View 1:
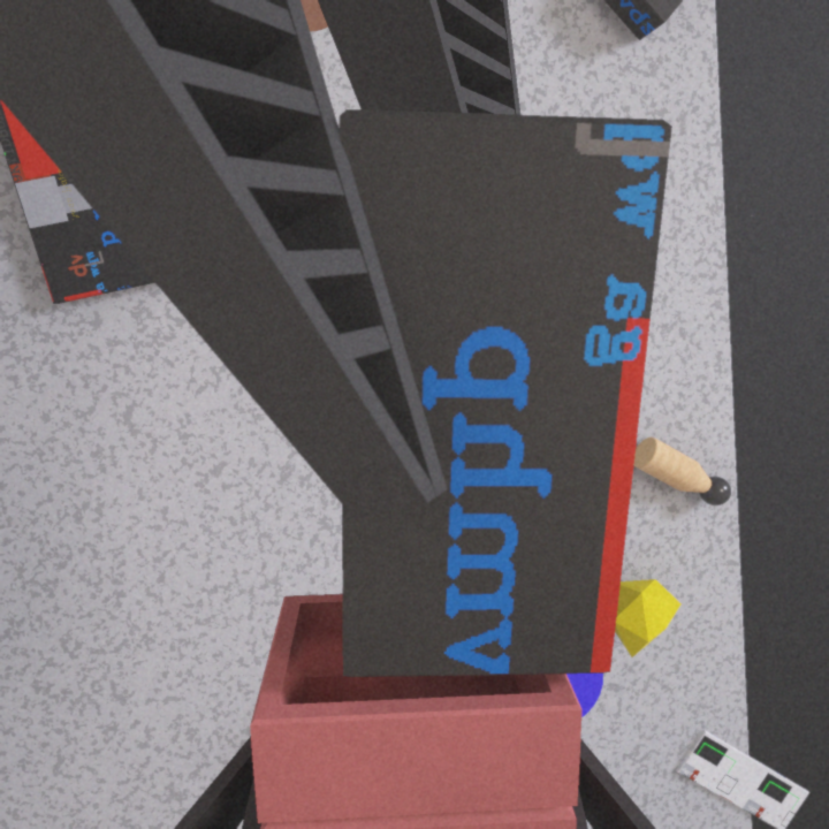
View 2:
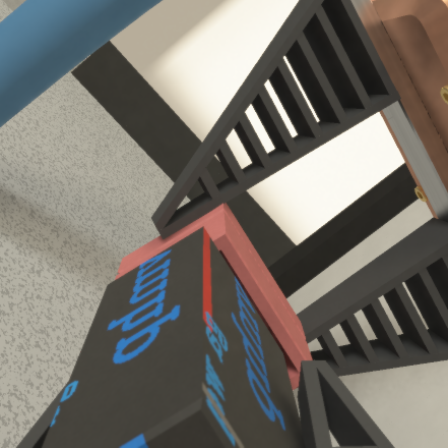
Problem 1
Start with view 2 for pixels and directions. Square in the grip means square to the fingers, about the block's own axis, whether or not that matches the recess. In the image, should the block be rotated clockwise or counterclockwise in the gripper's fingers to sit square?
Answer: clockwise
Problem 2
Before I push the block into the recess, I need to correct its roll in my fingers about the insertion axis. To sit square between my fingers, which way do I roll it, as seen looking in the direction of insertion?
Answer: Clockwise
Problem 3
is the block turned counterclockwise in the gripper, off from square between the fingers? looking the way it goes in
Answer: yes
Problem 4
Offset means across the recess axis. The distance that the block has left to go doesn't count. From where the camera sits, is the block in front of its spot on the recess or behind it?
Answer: in front
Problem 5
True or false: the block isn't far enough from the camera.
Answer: True
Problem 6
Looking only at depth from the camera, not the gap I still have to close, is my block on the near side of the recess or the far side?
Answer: It's on the near side.
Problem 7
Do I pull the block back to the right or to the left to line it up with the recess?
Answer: right
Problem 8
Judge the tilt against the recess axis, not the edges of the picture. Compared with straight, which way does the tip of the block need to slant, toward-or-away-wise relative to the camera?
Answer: Toward the camera
